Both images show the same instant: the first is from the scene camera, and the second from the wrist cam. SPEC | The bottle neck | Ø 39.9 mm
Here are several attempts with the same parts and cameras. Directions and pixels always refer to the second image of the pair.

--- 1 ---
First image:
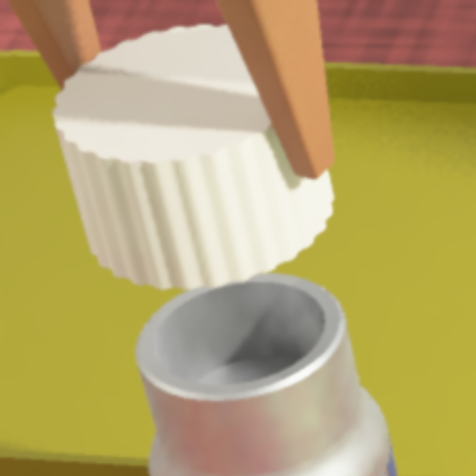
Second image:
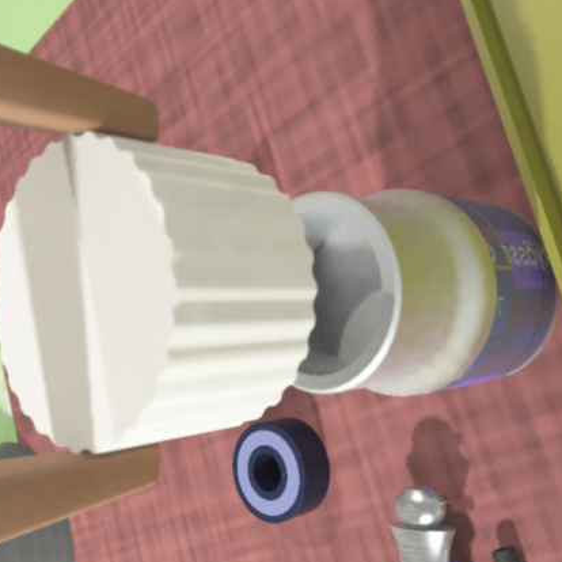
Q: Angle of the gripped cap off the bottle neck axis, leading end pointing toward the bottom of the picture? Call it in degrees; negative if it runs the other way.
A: 0
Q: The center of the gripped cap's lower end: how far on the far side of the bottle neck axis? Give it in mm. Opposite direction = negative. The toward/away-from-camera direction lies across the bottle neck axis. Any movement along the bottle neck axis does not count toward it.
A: 0.0
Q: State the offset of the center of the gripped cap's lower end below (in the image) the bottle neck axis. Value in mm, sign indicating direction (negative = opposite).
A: 0.0
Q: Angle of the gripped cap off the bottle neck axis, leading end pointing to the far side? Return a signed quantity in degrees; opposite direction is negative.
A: 0
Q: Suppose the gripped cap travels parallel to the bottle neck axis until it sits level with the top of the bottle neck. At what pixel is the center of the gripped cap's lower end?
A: (313, 292)

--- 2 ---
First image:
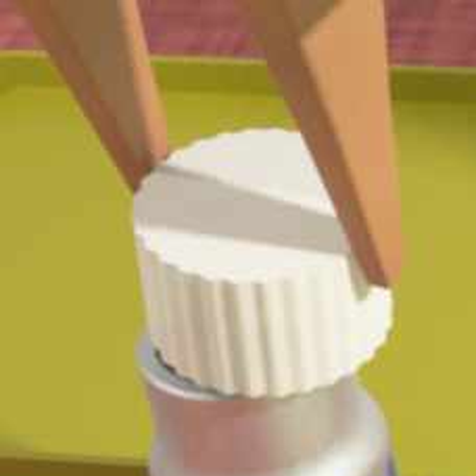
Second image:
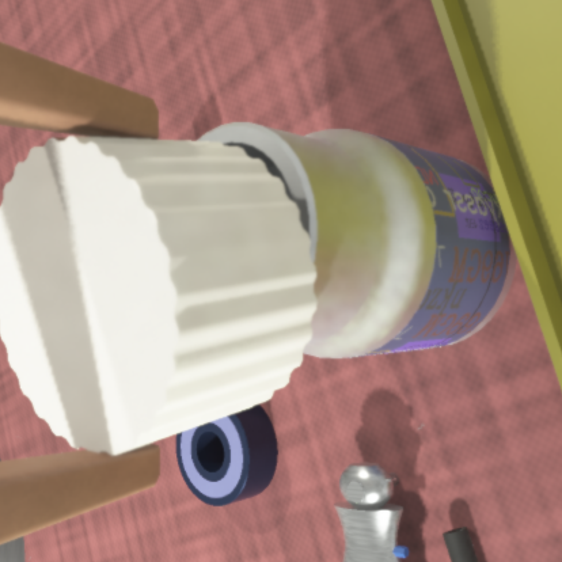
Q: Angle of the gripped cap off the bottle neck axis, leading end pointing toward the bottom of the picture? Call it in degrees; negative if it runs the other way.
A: -7
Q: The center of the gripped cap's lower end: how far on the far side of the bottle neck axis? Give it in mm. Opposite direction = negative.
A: -2.1
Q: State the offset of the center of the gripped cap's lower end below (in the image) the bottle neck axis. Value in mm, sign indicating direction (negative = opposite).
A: 7.3
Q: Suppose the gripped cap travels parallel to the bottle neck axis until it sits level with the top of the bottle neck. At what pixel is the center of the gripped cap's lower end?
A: (233, 278)

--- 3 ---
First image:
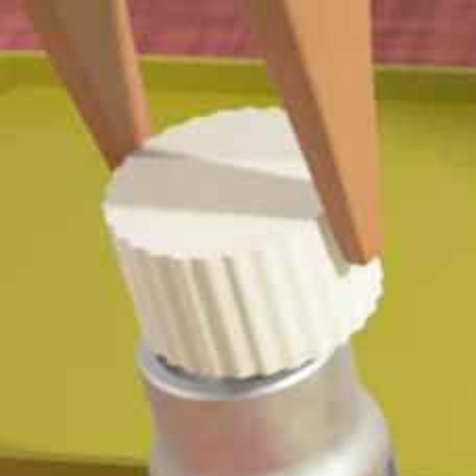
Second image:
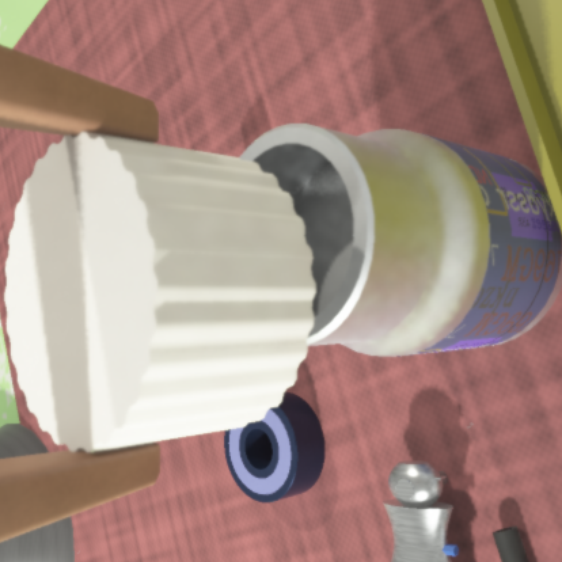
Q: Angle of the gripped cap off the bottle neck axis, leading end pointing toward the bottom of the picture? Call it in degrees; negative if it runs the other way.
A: 0
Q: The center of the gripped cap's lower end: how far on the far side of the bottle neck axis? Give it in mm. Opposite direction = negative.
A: 1.8
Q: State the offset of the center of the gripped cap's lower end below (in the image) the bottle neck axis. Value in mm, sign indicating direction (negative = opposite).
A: 10.3
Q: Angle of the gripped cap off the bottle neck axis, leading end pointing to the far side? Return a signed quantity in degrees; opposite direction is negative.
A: -3
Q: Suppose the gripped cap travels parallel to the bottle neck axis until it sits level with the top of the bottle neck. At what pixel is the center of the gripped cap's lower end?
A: (273, 292)

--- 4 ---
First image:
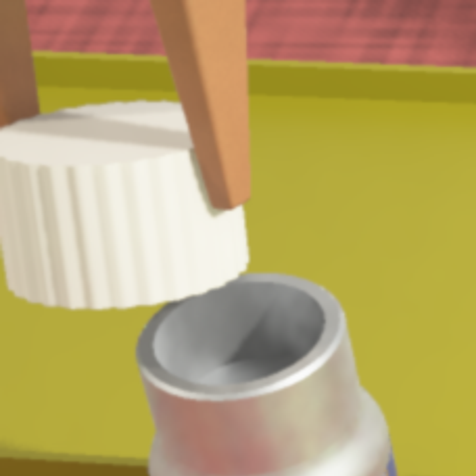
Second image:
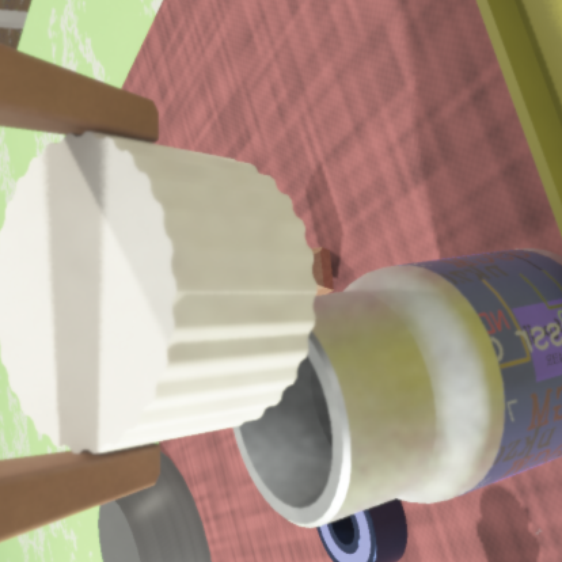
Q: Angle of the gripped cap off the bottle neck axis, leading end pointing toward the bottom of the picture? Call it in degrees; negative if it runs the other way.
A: 4
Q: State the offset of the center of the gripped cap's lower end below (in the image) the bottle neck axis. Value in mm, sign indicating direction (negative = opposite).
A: -23.0
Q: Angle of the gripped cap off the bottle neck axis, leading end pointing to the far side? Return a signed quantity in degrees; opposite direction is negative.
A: 17
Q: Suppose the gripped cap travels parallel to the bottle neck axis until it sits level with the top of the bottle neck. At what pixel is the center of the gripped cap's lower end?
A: (259, 286)
